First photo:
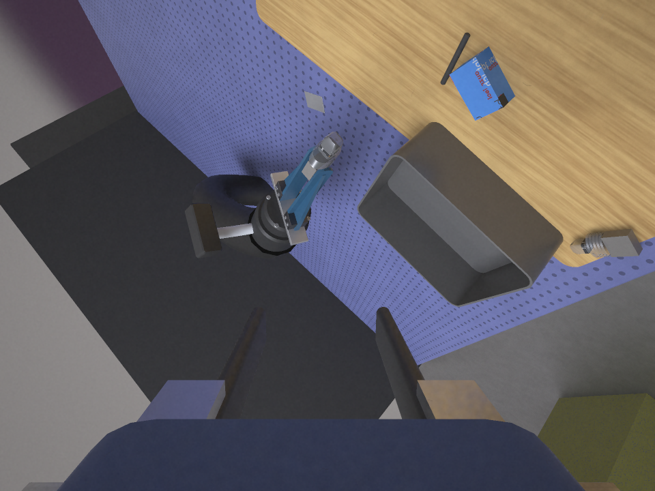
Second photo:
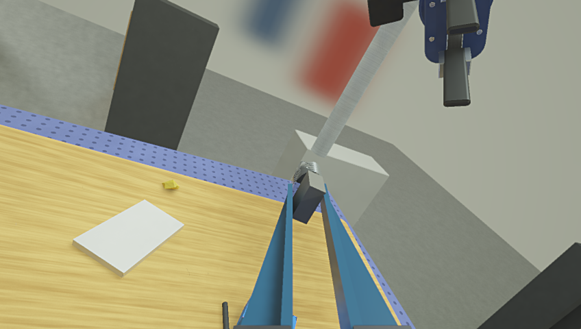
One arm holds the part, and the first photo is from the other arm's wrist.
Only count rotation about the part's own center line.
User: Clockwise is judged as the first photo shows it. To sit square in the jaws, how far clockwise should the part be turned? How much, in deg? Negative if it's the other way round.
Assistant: 26.4

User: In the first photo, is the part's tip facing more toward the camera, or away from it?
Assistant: Toward
